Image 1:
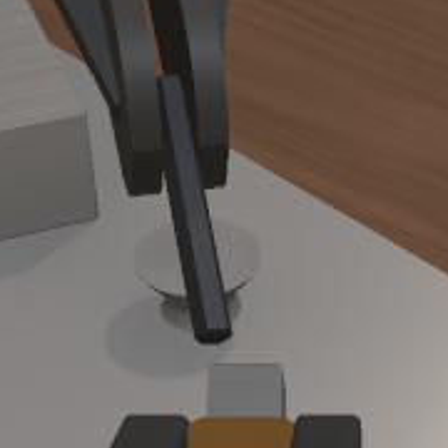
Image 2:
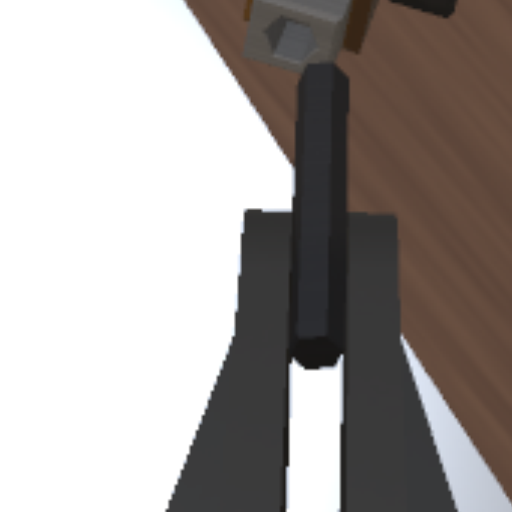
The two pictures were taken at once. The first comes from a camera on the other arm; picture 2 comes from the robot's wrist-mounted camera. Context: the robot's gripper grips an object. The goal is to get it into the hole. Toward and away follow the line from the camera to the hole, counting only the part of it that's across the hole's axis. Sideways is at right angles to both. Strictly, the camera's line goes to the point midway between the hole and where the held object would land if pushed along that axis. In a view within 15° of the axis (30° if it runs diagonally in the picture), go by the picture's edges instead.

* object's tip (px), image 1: (214, 338)
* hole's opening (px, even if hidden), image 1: (248, 375)
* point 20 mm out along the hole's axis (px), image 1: (254, 202)
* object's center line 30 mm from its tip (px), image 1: (167, 90)
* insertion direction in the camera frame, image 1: [0.00, 0.94, -0.34]
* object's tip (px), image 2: (323, 78)
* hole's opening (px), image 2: (290, 40)
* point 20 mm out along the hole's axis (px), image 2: (227, 192)
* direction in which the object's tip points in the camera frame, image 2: [-0.04, -0.69, 0.73]
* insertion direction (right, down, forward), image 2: [0.16, -0.65, 0.74]
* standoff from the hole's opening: 4.0 mm
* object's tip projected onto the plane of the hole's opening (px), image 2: (334, 50)
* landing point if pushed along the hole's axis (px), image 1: (212, 374)
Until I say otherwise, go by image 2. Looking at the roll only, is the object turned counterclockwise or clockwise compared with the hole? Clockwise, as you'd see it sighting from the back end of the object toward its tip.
counterclockwise
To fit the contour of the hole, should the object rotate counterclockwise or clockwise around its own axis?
clockwise
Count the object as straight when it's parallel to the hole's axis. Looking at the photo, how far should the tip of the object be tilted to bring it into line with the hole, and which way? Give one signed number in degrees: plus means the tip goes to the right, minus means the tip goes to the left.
11.6°
